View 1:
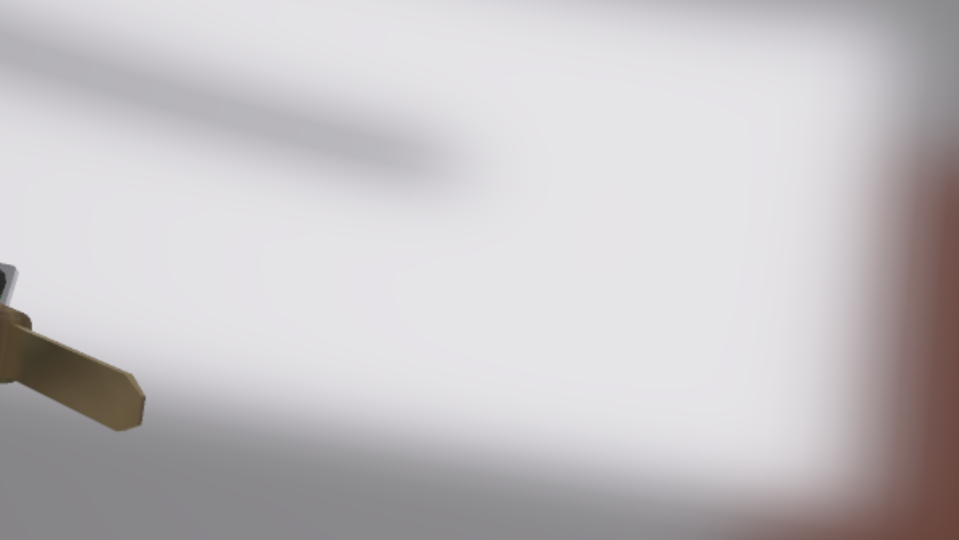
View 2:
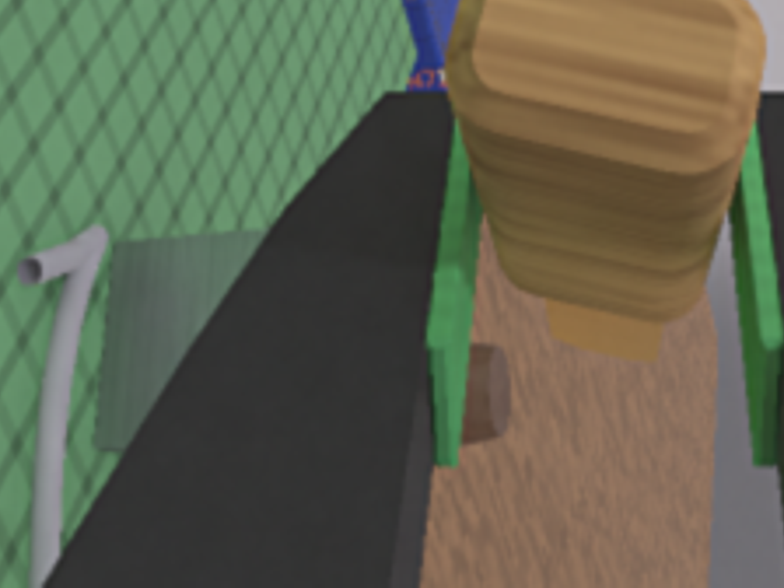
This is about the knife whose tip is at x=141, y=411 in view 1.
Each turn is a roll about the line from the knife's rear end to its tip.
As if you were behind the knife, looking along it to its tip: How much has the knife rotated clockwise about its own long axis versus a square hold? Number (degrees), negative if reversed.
13
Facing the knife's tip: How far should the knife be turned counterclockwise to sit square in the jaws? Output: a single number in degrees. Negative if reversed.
-13
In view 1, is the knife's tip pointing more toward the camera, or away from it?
Toward
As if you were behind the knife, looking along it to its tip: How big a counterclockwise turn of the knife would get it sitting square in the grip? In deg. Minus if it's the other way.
13
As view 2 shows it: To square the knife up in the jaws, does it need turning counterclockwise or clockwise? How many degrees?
13 deg counterclockwise
